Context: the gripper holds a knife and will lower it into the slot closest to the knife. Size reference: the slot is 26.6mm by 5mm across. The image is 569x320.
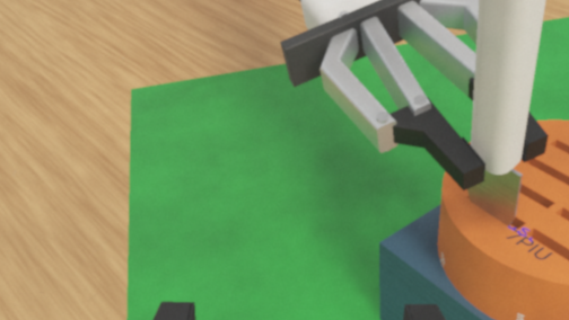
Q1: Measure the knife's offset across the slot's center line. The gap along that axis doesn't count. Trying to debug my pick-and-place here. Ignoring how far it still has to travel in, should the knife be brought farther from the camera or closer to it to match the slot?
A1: Farther

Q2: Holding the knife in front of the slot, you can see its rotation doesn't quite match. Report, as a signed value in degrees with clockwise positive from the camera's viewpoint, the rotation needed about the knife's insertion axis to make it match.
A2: +3 degrees

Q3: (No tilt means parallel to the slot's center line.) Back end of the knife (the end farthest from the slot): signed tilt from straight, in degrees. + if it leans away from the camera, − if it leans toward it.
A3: -13°

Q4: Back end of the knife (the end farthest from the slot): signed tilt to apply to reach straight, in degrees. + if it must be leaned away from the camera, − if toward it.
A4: 13°

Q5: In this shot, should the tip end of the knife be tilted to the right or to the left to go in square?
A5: It should be tilted to the left.

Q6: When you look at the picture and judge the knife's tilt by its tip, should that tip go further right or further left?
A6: The tip should go further left.

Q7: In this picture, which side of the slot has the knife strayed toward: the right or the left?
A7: It has strayed toward the left.

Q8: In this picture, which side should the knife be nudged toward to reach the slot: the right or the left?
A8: It should be nudged toward the right.

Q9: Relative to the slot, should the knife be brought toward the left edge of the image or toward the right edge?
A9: It should be brought toward the right edge.

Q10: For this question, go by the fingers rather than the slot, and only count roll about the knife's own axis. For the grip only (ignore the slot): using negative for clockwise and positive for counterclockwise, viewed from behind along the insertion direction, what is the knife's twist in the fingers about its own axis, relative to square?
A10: 19°

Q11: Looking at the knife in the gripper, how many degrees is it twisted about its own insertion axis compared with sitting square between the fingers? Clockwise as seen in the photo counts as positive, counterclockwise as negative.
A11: -19°
